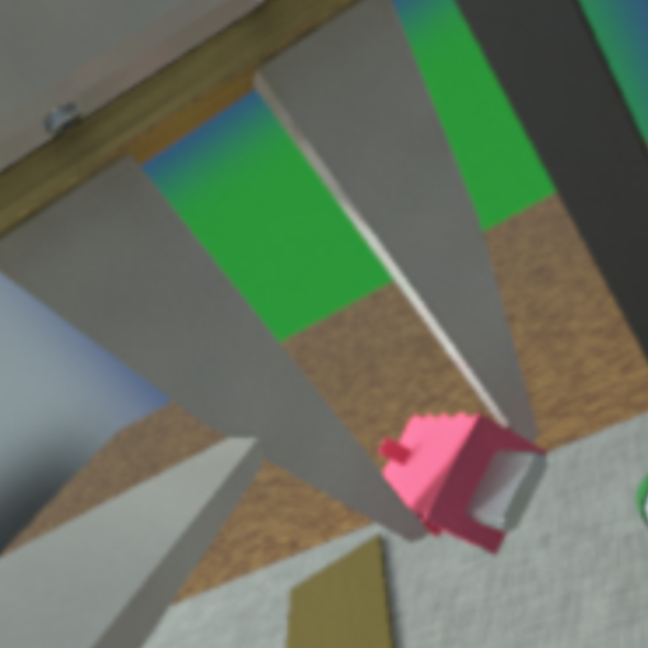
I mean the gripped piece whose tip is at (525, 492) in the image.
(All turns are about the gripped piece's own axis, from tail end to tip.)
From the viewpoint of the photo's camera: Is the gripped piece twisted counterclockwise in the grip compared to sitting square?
yes
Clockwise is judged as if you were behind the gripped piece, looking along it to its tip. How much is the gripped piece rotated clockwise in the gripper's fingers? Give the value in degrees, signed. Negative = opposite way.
23.1
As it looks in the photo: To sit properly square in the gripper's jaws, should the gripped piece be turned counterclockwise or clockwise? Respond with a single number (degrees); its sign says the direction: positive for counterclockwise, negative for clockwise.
-23.1
